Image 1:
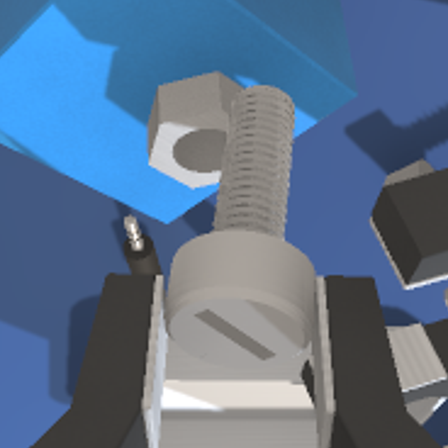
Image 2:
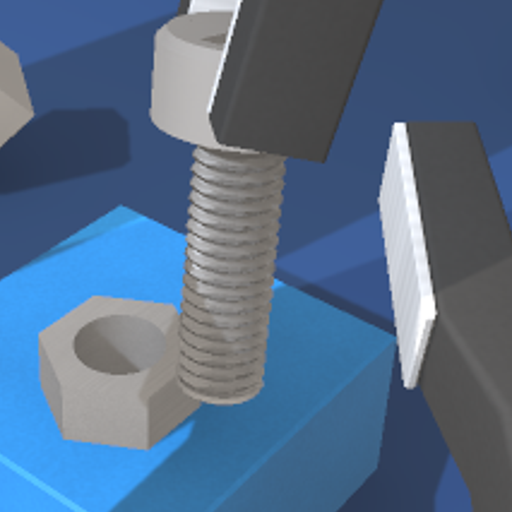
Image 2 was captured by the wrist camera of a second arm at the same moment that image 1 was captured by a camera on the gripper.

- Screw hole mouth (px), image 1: (206, 151)
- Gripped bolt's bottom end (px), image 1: (263, 108)
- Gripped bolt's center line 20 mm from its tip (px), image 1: (253, 192)
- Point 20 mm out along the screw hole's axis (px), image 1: (212, 237)
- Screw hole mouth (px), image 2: (119, 343)
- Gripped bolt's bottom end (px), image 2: (218, 383)
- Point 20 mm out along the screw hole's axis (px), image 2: (119, 226)
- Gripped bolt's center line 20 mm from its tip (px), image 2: (231, 247)
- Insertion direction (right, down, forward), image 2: [-0.02, 0.85, 0.53]
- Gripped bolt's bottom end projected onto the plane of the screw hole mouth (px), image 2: (218, 389)
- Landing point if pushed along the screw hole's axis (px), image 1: (262, 103)

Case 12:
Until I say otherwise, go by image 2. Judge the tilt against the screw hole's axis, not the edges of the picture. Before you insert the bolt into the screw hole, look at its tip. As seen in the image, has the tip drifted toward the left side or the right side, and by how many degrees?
The left side, 3 degrees

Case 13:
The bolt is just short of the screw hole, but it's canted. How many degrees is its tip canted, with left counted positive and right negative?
+3°

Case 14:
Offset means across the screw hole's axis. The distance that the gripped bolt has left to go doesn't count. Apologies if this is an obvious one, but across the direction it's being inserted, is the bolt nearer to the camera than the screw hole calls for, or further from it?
nearer

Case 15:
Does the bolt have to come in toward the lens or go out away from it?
out

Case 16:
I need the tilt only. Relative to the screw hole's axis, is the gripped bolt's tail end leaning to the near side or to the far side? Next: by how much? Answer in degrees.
10° to the far side

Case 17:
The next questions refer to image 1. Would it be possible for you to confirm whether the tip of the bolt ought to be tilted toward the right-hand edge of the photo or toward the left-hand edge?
It ought to be tilted toward the left-hand edge.

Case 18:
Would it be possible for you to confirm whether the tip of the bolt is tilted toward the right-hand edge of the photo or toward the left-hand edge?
It is tilted toward the right-hand edge.
